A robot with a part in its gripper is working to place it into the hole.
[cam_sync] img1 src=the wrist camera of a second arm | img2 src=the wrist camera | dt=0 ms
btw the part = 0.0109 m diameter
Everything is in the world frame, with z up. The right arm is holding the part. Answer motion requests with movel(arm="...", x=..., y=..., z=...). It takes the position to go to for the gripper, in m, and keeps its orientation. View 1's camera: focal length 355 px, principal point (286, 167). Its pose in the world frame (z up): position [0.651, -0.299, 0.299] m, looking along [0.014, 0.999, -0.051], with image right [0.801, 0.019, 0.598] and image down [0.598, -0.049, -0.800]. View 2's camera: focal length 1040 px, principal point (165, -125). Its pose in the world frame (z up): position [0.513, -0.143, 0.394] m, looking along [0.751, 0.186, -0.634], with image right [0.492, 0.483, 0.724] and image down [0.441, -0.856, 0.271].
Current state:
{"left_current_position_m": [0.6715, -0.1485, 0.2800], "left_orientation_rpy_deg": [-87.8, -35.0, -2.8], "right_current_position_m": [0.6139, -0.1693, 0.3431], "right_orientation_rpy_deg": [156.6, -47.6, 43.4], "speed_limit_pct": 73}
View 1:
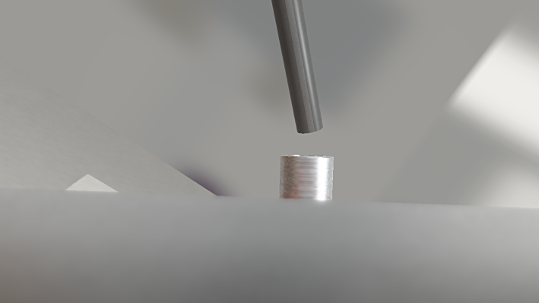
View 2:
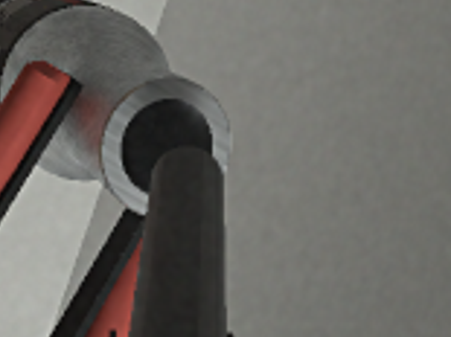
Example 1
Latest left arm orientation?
[-87.8, -35.0, -2.8]
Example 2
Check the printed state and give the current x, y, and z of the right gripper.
[0.6139, -0.1693, 0.3431]
